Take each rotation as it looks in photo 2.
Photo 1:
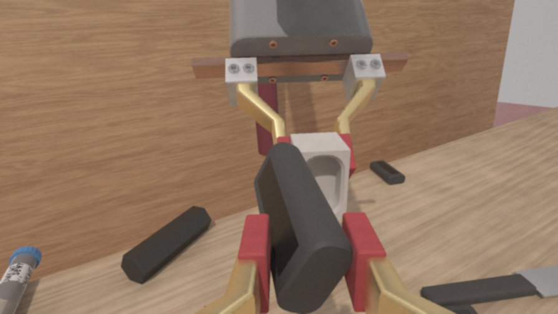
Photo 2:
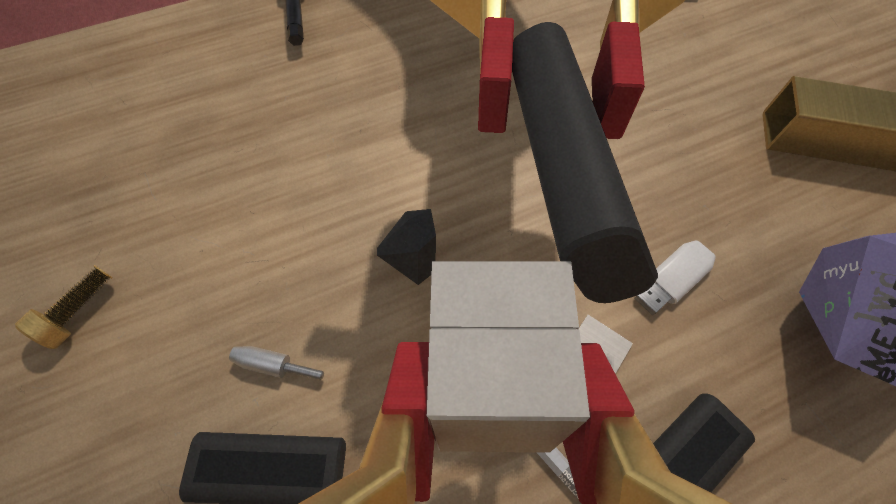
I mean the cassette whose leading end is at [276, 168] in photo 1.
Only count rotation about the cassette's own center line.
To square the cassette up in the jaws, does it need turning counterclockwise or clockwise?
clockwise
